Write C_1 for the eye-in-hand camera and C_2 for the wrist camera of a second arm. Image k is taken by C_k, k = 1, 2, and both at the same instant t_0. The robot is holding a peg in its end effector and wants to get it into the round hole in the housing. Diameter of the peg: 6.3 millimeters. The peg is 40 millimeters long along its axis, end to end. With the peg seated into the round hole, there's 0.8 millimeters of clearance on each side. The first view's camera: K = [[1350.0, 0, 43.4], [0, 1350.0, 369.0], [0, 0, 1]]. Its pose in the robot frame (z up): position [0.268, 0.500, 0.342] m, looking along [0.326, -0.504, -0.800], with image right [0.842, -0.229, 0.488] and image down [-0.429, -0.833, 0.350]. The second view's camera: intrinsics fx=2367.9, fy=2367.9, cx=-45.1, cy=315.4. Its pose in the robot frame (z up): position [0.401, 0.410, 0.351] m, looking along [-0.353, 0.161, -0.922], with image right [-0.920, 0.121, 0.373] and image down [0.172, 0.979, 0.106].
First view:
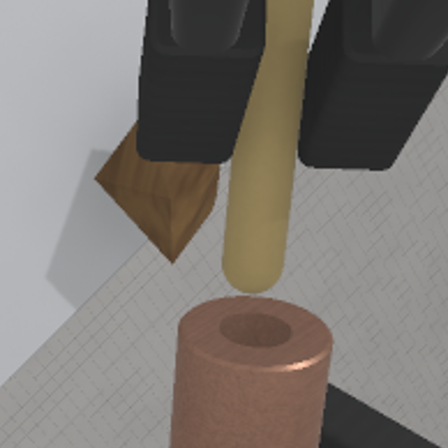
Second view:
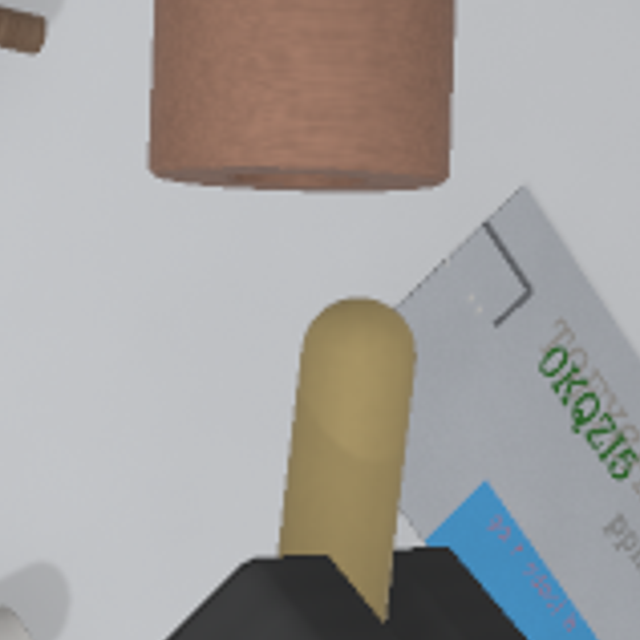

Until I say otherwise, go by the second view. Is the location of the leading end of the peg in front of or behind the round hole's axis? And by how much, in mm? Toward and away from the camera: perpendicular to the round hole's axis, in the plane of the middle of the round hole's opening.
0 mm
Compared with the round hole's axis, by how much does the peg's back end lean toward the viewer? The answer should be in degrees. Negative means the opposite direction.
-2
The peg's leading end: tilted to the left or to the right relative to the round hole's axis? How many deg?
4° right
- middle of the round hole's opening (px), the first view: (255, 329)
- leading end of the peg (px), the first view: (249, 291)
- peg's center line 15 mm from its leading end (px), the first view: (264, 149)
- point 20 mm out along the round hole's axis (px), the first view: (274, 153)
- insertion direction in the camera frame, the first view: [-0.01, 0.86, 0.51]
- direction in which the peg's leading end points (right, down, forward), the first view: [-0.03, 0.90, 0.43]
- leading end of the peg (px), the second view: (365, 298)
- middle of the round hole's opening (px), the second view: (297, 180)
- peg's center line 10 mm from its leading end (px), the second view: (343, 478)
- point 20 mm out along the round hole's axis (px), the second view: (283, 541)
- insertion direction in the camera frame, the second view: [0.04, -1.00, 0.02]
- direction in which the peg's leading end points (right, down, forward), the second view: [0.11, -0.99, -0.02]
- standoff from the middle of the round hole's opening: 6 mm
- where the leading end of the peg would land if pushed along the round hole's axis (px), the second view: (369, 181)
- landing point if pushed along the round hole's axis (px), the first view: (244, 345)
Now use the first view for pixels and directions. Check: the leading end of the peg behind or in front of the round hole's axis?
in front
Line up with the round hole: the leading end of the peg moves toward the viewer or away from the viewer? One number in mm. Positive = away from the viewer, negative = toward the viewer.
4
